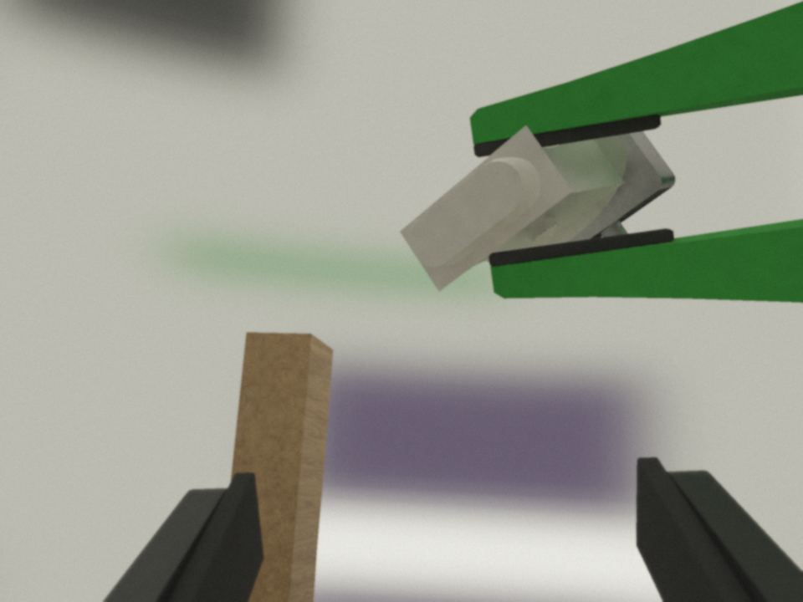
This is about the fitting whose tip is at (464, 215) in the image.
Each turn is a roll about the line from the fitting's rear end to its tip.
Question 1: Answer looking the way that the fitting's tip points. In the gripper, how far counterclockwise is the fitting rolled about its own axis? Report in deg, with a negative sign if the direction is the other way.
-28

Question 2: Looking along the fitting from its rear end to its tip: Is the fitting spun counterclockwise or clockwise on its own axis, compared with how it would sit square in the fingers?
Clockwise

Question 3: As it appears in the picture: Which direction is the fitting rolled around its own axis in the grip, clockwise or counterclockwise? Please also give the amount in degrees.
28° counterclockwise
